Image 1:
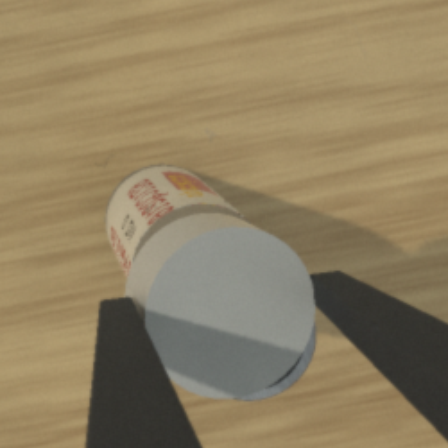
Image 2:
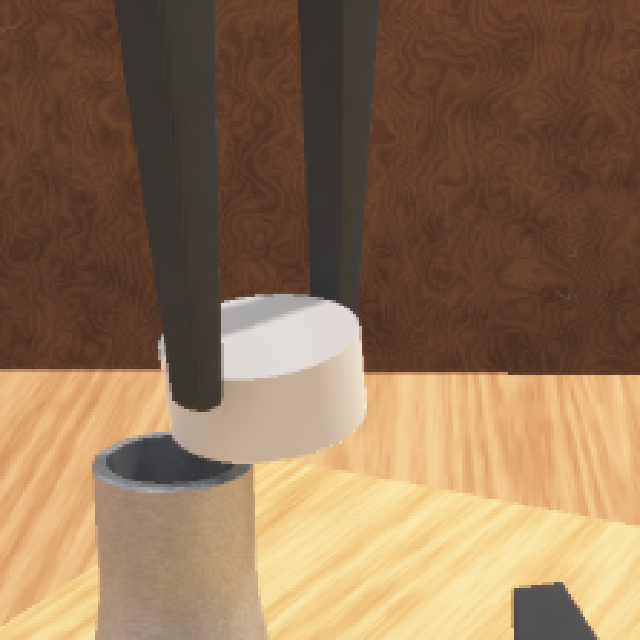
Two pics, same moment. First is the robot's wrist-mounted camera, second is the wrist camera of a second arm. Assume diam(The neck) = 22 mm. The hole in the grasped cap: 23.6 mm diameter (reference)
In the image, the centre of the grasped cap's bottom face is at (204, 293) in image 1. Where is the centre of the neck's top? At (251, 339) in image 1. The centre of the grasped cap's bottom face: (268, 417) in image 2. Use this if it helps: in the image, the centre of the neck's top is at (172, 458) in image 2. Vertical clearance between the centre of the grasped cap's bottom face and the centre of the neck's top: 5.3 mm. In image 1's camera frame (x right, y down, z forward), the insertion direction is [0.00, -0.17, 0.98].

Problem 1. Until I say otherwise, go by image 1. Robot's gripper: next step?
Tilt the grasped cap's rear end 8.0 degrees left, pivoting on its leading end. Shift the grasped cap 9.2 mm right and 9.4 mm down in the image. Then guide it straight on.
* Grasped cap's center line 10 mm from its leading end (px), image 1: (225, 310)
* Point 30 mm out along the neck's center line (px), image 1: (300, 404)
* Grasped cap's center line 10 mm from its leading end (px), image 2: (260, 350)
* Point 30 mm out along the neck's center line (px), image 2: (162, 243)
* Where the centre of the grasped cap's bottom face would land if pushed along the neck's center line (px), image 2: (269, 454)
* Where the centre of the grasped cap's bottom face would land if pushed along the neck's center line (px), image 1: (198, 285)
